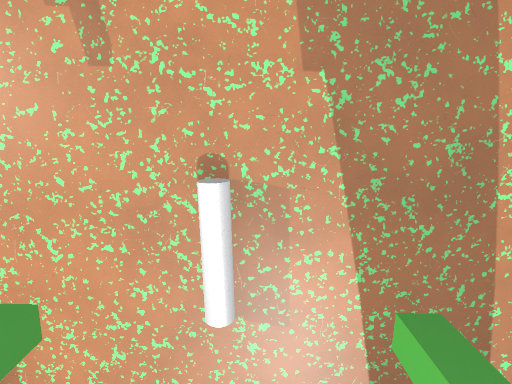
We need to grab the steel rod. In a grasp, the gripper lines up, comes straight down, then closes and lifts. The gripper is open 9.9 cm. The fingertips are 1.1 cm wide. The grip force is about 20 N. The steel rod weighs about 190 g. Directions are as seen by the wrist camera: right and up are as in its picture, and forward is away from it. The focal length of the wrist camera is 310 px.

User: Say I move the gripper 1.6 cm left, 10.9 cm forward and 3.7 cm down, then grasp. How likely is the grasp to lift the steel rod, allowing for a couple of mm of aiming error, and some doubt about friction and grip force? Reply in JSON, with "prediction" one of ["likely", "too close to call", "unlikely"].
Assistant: {"prediction": "too close to call"}

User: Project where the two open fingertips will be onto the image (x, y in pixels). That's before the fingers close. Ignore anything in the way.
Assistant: (134, 307) and (290, 311)

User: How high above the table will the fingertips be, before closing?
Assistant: 1.0 cm
